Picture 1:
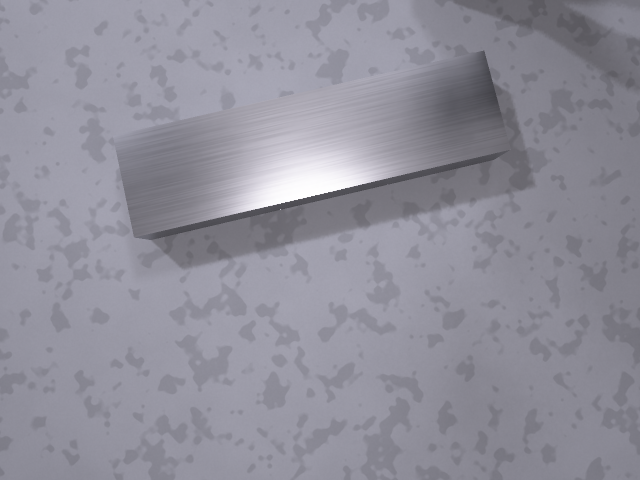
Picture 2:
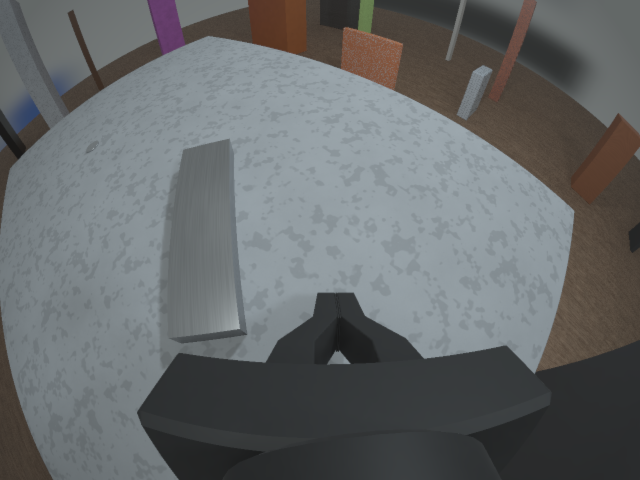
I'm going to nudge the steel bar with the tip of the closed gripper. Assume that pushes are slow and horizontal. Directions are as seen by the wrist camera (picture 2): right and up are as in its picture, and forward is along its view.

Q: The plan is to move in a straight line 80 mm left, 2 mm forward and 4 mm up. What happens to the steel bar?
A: It slides, and turns clockwise by about 20° (seen from above).

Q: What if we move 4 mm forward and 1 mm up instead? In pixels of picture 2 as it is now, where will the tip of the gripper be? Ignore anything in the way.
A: (334, 305)
